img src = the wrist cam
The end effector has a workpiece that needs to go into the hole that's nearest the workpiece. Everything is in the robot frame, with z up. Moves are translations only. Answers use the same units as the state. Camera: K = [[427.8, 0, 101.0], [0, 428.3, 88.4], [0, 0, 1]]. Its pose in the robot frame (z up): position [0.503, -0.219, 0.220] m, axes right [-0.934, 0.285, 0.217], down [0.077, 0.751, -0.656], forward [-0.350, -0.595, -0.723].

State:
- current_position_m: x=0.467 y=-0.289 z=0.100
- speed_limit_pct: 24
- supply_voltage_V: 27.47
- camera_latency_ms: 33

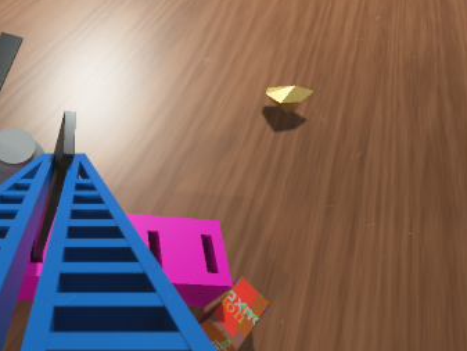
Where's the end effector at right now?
x=0.467 y=-0.289 z=0.100
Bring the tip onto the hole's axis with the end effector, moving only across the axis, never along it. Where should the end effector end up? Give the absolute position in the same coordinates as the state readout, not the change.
x=0.467 y=-0.289 z=0.100
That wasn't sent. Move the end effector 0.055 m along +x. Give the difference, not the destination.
x=0.055 y=0.000 z=0.000
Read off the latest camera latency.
33 ms
